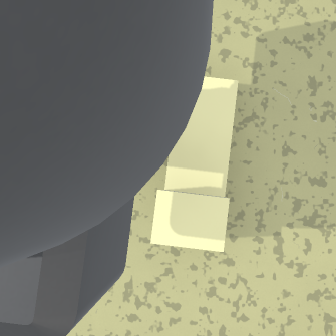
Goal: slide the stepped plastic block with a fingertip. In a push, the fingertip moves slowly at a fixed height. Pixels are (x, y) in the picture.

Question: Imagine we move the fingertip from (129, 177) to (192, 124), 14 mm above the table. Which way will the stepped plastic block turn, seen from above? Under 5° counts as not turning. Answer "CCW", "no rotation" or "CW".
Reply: CW
